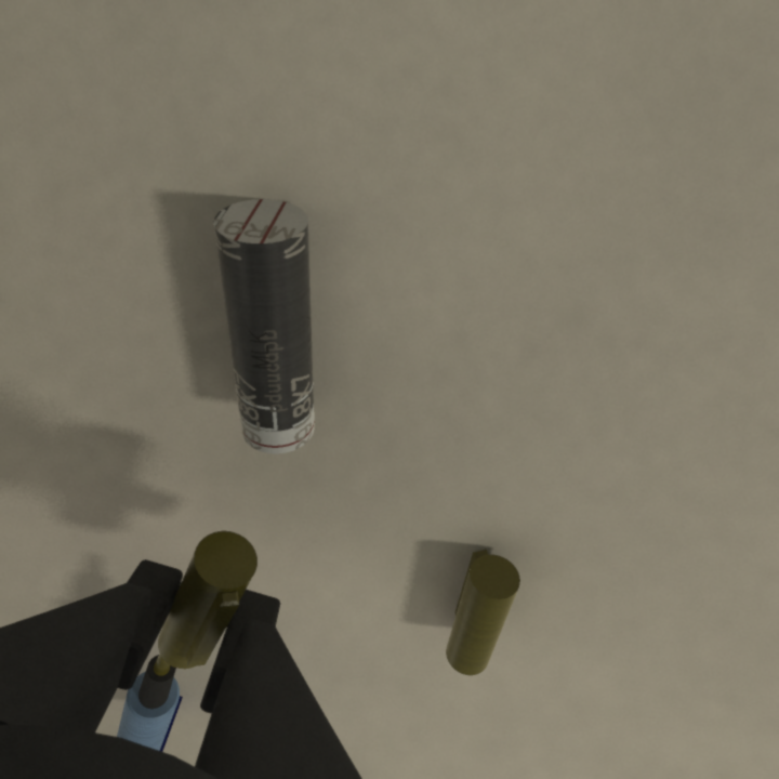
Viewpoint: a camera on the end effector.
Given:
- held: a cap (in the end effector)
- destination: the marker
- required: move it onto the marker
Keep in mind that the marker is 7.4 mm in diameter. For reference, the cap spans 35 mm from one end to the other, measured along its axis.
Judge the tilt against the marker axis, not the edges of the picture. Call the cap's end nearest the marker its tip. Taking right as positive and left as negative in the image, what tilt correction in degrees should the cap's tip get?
3°
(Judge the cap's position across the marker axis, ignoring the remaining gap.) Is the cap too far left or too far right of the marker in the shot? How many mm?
Right, 3.2 mm
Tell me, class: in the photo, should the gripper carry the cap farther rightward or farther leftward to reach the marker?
It should carry it farther leftward.
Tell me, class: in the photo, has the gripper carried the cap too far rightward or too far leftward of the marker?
It has carried it too far rightward.
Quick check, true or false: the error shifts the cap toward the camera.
True
